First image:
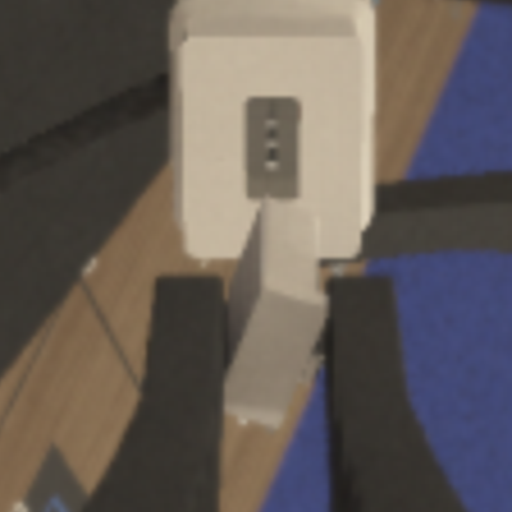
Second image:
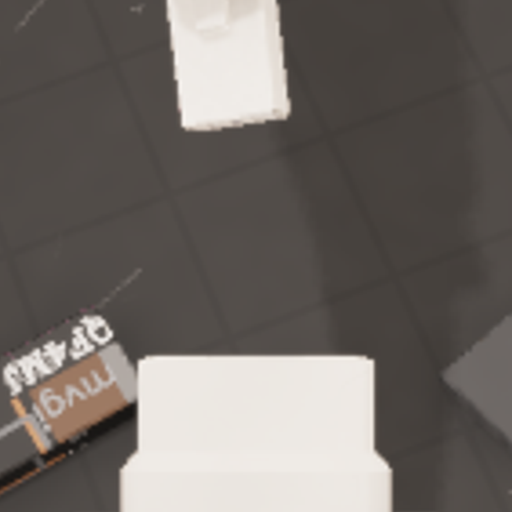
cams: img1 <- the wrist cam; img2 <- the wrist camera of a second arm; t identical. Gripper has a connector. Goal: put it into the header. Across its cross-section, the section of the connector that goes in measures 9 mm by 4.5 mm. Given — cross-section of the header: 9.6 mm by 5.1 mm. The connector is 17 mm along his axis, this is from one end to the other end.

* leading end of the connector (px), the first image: [271, 251]
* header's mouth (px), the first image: [272, 149]
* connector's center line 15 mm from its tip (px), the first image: [271, 345]
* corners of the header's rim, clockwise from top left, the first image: [243, 97], [300, 97], [300, 200], [244, 200]
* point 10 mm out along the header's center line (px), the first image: [272, 184]
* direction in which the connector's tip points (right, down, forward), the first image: [0.03, -0.45, 0.89]
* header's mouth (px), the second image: [256, 359]
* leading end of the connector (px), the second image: [236, 122]
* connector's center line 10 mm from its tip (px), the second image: [223, 10]
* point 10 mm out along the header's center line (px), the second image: [256, 249]
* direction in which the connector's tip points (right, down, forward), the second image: [0.12, 0.99, 0.09]
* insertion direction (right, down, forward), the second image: [0.00, 1.00, 0.09]
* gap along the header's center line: 21.4 mm
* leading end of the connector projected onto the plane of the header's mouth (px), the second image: [236, 359]
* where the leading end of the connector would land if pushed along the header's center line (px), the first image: [272, 168]
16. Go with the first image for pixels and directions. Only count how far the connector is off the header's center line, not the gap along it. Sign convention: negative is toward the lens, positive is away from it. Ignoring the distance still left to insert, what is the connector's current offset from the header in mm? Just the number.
1.8
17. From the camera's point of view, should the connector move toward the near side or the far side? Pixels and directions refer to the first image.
Toward the near side.
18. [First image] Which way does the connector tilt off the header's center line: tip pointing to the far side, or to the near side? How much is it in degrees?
near side, 7°
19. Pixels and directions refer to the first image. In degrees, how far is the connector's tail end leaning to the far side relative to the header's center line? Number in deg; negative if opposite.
7
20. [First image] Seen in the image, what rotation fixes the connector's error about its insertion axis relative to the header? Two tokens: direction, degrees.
anticlockwise 20
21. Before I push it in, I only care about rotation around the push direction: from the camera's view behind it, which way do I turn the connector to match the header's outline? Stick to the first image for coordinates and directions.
Counterclockwise
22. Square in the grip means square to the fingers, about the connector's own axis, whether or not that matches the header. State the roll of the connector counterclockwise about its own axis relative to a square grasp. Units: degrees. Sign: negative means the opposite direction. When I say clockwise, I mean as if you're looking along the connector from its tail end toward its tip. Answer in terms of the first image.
-20
